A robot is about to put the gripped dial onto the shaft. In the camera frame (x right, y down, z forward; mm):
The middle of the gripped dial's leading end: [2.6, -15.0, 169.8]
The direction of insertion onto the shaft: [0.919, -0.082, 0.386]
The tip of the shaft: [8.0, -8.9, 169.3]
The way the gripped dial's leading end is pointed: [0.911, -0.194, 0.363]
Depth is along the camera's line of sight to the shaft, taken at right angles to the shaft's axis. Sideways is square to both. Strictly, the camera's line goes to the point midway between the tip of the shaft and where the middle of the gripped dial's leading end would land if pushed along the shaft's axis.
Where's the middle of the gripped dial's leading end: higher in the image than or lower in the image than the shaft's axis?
Higher
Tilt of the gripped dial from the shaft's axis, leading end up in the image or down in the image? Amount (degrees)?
Up, 7°
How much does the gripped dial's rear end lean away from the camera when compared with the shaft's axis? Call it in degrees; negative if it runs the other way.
+1
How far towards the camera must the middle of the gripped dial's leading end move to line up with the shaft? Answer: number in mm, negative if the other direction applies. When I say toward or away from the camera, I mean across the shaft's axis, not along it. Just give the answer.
+2.8
